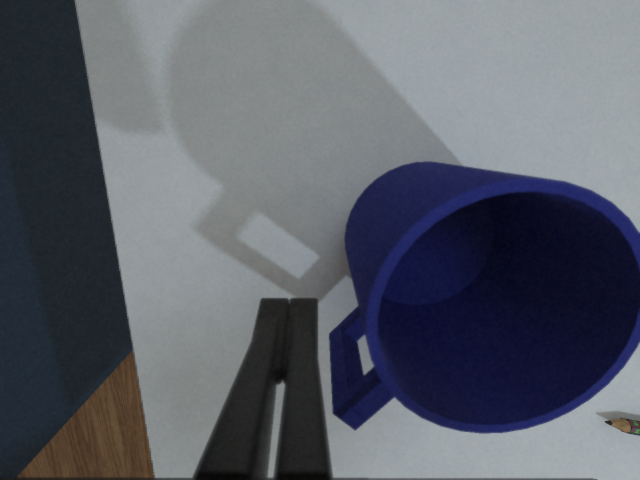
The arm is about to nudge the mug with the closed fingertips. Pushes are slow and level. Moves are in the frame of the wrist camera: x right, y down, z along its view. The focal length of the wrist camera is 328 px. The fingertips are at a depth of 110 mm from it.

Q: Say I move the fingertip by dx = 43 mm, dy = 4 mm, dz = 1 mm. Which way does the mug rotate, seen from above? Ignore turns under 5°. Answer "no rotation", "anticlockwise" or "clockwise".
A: no rotation

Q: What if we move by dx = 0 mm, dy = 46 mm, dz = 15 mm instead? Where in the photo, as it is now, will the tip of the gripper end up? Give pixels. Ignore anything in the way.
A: (293, 419)

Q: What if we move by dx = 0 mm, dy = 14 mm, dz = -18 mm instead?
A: (283, 369)

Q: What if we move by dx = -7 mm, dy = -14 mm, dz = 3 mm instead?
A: (269, 263)

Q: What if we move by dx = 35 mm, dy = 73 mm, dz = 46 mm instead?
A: (372, 439)
